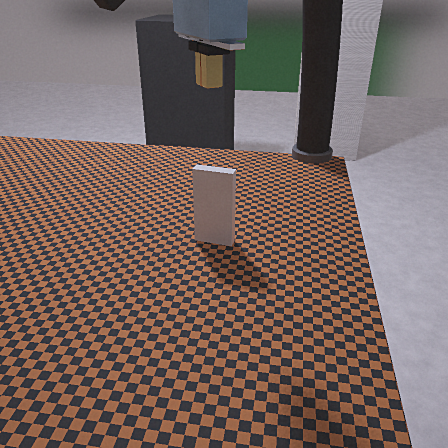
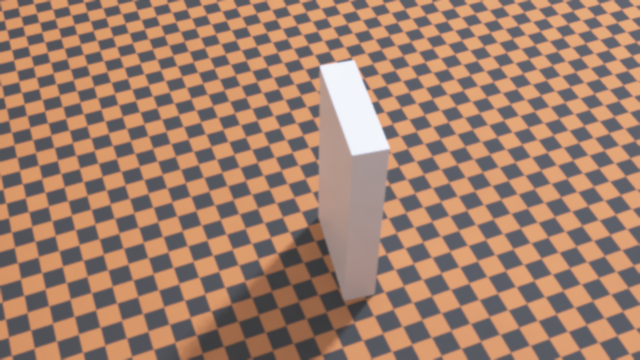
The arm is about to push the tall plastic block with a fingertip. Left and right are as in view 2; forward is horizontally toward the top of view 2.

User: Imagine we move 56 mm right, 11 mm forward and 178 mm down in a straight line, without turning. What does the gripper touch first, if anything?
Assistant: The tall plastic block
